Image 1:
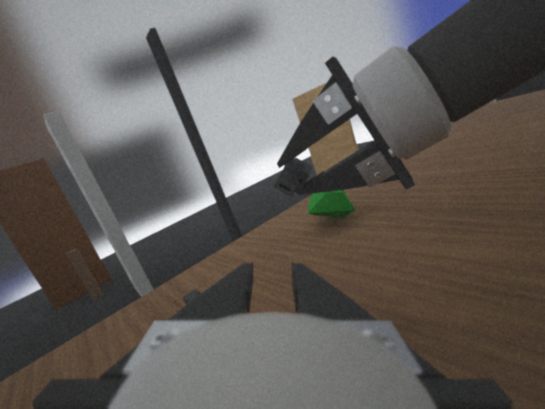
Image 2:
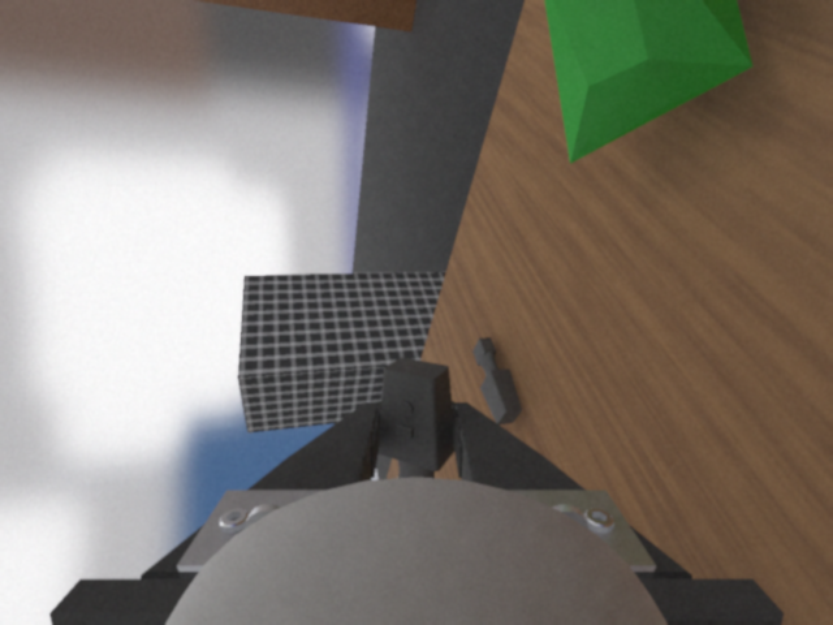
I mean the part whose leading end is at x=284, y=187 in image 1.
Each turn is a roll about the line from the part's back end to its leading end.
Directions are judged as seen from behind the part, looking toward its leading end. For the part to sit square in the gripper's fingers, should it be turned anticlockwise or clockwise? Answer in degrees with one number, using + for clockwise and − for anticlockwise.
-28
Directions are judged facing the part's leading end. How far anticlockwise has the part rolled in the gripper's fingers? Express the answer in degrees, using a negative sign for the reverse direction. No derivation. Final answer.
28
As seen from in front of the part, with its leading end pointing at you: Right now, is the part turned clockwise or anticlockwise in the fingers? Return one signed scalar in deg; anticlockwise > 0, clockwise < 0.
28
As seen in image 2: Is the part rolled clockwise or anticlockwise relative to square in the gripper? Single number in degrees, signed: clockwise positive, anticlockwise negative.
28
